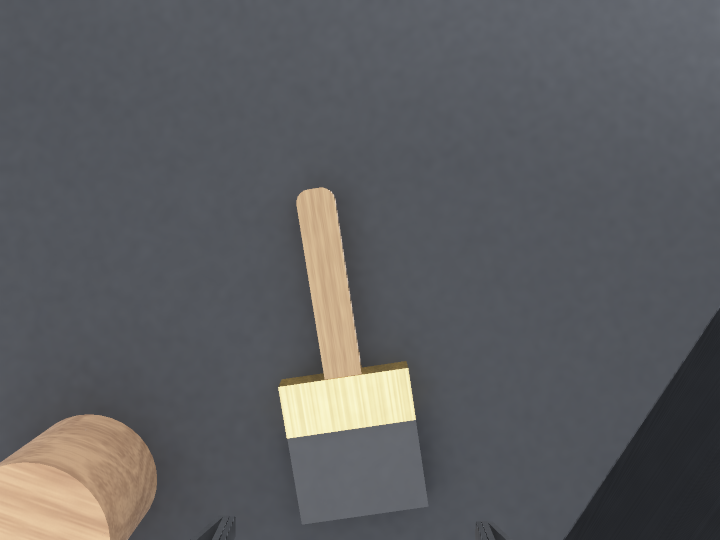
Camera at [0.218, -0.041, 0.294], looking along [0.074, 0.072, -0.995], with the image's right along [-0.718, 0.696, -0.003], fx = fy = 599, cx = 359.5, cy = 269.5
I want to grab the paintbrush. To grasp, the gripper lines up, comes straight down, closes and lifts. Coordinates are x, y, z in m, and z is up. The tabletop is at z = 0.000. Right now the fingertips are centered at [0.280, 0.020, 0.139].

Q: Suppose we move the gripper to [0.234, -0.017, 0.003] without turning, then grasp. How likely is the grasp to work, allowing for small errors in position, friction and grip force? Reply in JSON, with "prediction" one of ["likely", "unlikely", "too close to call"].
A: {"prediction": "too close to call"}
